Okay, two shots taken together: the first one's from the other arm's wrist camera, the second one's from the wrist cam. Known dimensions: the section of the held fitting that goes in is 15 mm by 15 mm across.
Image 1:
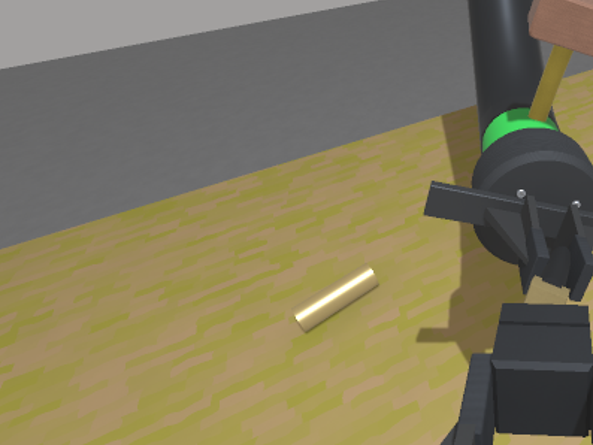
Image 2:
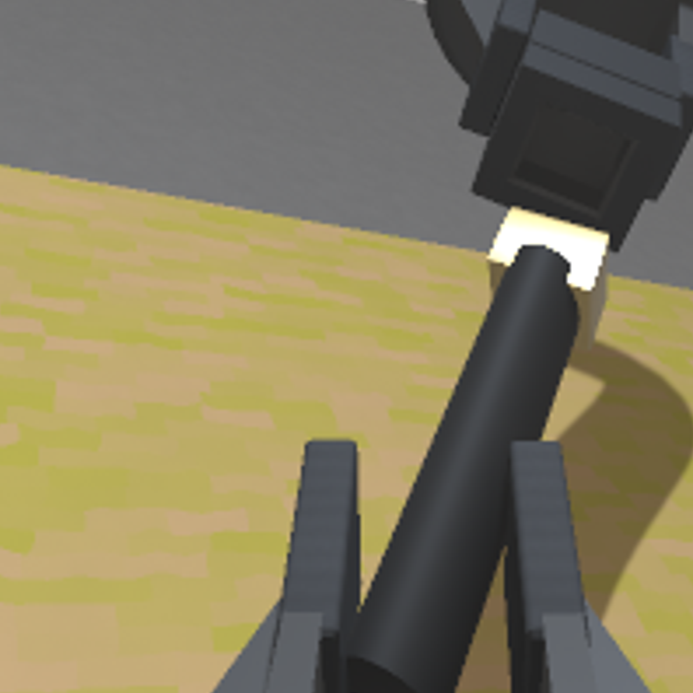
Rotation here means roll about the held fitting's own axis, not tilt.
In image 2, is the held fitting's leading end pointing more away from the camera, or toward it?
Away
